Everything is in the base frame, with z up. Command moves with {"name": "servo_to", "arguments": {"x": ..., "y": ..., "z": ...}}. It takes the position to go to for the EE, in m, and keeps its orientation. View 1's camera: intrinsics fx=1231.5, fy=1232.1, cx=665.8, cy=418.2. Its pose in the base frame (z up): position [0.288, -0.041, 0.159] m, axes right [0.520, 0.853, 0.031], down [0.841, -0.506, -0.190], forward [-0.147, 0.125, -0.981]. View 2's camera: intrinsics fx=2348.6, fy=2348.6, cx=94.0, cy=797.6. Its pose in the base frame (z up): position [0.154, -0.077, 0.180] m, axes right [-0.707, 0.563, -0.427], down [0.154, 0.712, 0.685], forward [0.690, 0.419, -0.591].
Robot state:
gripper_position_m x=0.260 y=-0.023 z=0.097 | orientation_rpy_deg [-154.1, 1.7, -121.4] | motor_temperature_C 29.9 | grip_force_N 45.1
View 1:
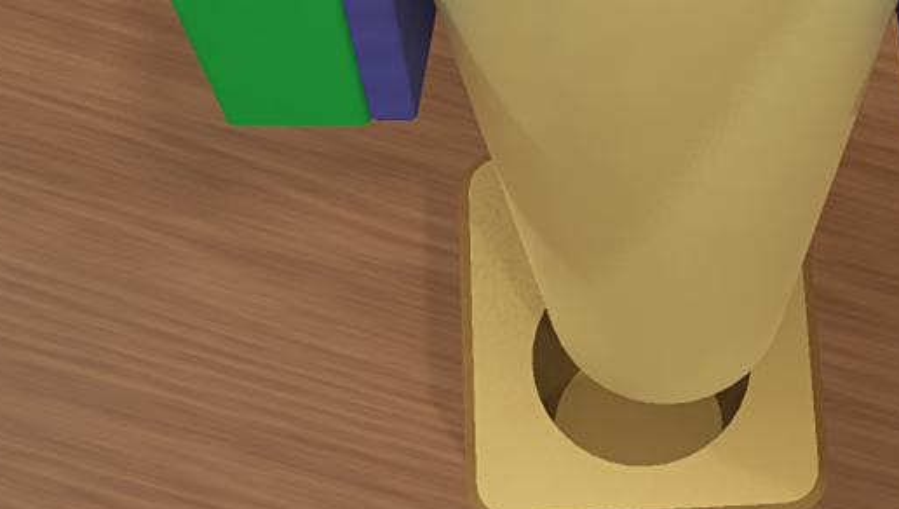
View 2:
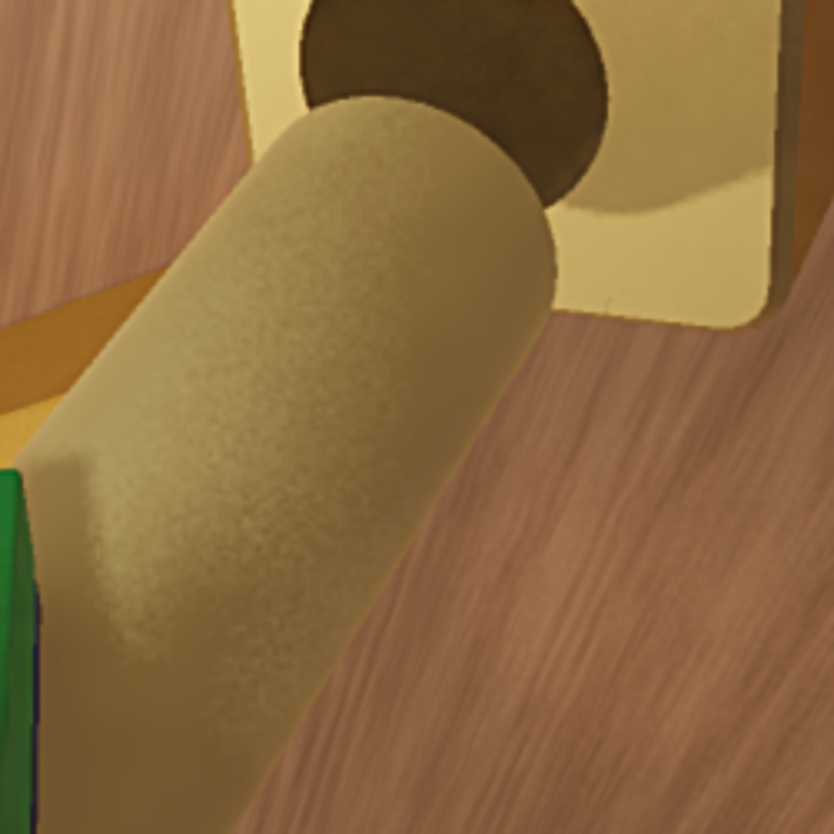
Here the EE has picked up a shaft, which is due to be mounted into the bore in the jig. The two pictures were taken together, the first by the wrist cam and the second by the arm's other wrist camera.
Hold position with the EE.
{"name": "servo_to", "arguments": {"x": 0.260, "y": -0.023, "z": 0.097}}
